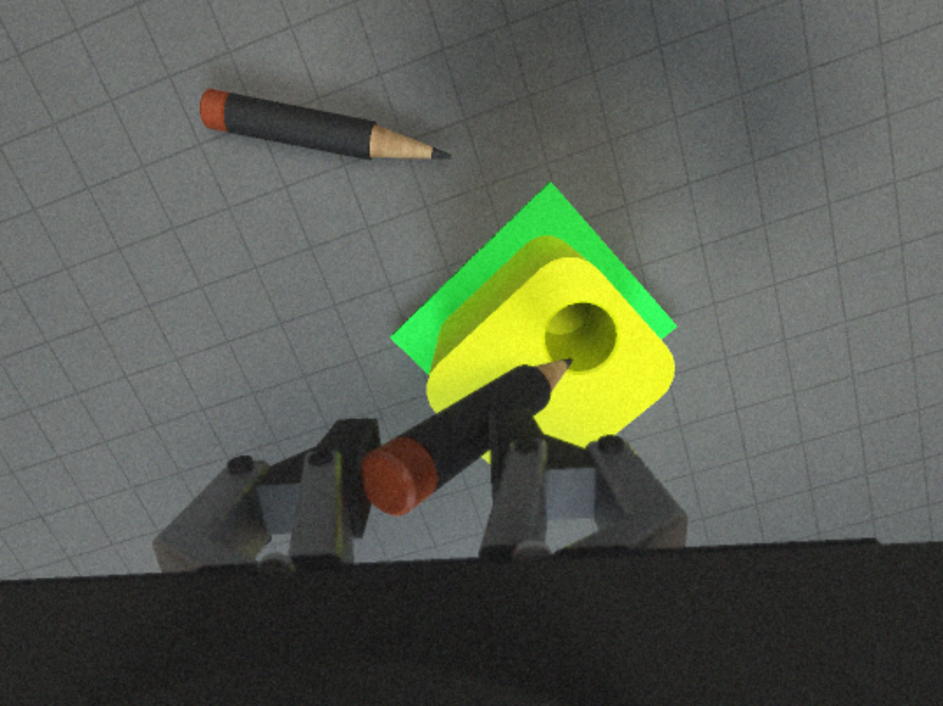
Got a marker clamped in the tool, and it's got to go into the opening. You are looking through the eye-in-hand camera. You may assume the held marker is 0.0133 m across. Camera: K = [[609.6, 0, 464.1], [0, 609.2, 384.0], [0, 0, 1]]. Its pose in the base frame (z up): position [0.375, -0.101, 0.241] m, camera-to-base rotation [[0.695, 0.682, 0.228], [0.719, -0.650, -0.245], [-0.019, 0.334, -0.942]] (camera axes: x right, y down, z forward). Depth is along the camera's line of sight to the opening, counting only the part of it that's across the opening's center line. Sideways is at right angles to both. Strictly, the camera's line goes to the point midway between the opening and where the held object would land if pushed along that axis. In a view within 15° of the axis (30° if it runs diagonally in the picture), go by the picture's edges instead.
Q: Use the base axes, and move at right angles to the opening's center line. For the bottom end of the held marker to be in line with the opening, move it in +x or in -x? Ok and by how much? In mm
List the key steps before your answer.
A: Move right ≈ 5.8 mm, along [0.24, 0.97, 0.00]
Move away from the camera ≈ -4.4 mm, along [0.97, -0.24, 0.00]
x: 5.8 × 0.24 + -4.4 × 0.97 = -2.9 mm
=> 2.9 mm -x
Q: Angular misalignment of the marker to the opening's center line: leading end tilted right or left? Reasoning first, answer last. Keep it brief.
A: Leading end at [570, 360]
50 mm back along its center line: [487, 416]
If it were straight, that would be at [603, 427]
The difference has a component of 98.1 px left
At about 4.37 px/mm, that's 98.1 / 4.37 = 22.4 mm
Its tail end leans asin(22.4 / 50) = 27° that way, so its leading end points right
=> right
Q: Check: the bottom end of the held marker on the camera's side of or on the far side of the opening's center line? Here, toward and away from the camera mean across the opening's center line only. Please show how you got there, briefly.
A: Leading end at [570, 360], opening at [581, 338]
Gap along the axis ≈ 0.5 mm
Pushed straight in, it lands at [570, 359]
Its miss has a component of 13.9 px away from the camera
Scale that way ≈ 3.18 px/mm
Offset = 13.9 / 3.18 = 4.4 mm
=> far side
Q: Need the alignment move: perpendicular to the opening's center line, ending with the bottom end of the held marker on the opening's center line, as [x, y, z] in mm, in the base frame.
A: [-2.9, 6.7, 0.0]
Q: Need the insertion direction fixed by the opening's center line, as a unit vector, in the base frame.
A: [0.00, 0.00, -1.00]
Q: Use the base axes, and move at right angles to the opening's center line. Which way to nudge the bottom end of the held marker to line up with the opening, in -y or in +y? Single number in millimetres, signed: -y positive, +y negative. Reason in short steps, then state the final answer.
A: Move right ≈ 5.8 mm, along [0.24, 0.97, 0.00]
Move away from the camera ≈ -4.4 mm, along [0.97, -0.24, 0.00]
y: 5.8 × 0.97 + -4.4 × -0.24 = 6.7 mm
=> -6.7
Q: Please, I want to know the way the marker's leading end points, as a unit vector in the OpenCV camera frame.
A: [0.53, -0.29, 0.80]
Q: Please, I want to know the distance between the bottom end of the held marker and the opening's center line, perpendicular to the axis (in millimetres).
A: 7.3
